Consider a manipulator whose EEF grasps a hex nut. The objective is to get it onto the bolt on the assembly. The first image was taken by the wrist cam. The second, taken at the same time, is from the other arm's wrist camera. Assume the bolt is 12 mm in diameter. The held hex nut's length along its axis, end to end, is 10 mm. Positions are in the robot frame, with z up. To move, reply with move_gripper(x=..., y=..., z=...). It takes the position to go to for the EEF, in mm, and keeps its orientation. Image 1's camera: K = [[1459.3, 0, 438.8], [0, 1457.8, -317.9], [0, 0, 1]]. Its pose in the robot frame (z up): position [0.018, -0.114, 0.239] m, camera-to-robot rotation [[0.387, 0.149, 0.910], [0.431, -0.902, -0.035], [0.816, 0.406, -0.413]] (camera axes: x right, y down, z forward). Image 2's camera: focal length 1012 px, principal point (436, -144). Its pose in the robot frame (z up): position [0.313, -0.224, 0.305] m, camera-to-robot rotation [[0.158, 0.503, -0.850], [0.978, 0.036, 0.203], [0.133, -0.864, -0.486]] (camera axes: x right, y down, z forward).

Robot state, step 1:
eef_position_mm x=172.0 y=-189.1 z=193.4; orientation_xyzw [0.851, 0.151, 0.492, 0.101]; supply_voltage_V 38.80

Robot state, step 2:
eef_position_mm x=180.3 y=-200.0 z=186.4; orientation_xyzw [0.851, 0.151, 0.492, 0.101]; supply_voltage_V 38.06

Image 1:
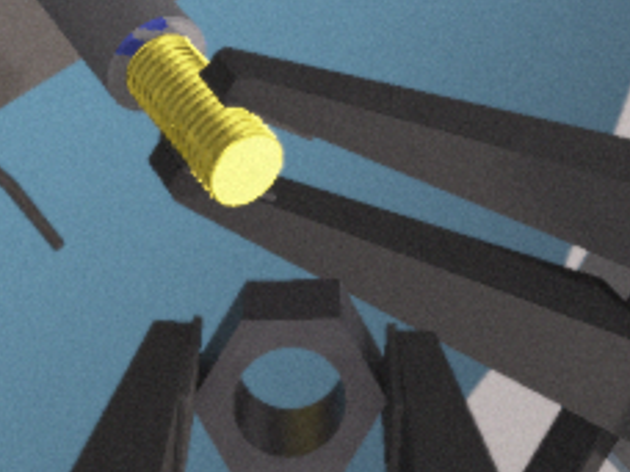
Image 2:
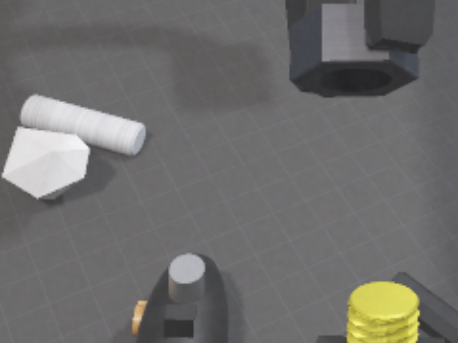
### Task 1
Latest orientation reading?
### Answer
[0.851, 0.151, 0.492, 0.101]
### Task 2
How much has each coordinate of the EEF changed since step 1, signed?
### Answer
x=8.3 y=-10.9 z=-7.0
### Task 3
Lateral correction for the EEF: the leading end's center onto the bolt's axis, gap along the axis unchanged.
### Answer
move_gripper(x=189.9, y=-194.8, z=190.9)
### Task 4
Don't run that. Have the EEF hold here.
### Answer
move_gripper(x=180.3, y=-200.0, z=186.4)
